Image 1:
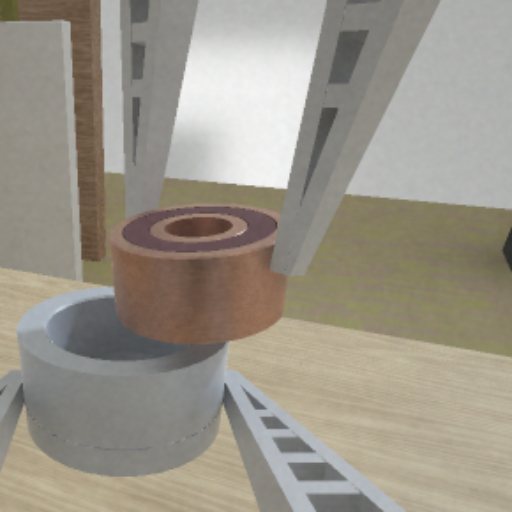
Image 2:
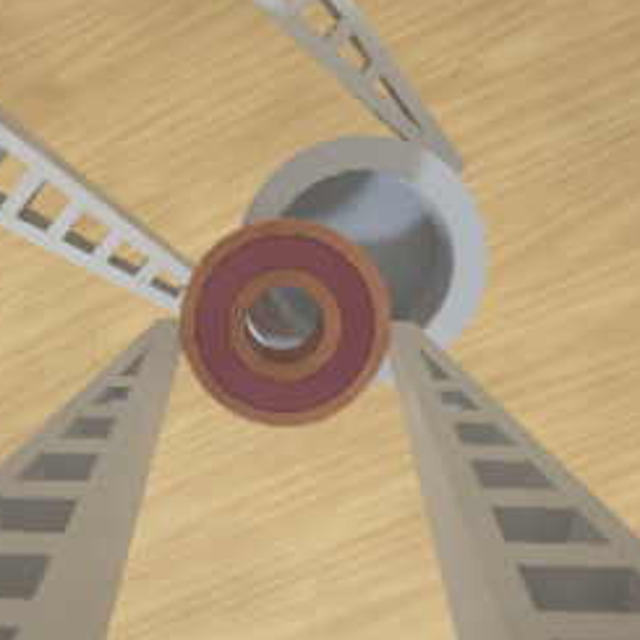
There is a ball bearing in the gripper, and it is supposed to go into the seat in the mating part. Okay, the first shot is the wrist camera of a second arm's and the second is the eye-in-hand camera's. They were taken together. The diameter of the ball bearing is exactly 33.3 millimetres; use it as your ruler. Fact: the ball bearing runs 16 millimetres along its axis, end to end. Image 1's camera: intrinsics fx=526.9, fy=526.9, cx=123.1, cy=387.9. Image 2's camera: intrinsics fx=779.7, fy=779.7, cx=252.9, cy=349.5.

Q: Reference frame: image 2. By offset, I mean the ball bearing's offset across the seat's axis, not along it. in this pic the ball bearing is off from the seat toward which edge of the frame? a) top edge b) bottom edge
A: b

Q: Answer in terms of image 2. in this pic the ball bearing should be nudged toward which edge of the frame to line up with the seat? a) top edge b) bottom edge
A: a

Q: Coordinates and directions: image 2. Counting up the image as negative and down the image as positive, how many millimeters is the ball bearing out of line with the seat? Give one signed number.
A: +8 mm

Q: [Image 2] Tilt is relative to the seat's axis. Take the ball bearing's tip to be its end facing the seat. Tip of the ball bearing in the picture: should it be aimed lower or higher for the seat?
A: higher

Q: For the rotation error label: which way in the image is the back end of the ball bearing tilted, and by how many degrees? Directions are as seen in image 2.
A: Right, 2°

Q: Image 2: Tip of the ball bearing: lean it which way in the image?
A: Right

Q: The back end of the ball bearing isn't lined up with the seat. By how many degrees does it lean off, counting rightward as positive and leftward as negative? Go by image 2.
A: +2°

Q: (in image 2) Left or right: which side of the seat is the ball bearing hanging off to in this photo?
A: left
